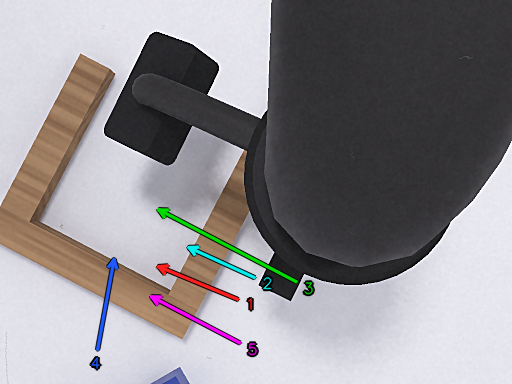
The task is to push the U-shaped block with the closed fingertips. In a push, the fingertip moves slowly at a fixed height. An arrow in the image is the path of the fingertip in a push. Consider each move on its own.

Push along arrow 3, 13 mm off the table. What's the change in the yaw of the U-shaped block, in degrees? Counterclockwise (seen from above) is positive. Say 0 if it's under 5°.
6

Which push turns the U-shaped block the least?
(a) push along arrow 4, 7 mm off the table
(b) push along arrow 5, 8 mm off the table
(a)
